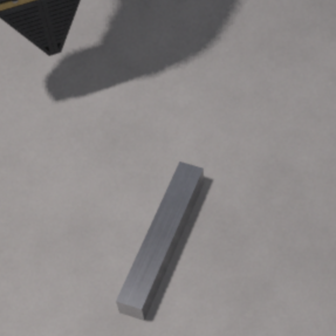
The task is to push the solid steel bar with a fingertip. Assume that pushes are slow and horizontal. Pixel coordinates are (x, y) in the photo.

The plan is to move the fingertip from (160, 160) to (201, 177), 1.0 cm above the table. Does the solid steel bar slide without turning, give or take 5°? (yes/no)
no

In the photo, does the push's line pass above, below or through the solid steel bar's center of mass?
Above it

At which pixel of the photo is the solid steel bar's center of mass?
(162, 238)
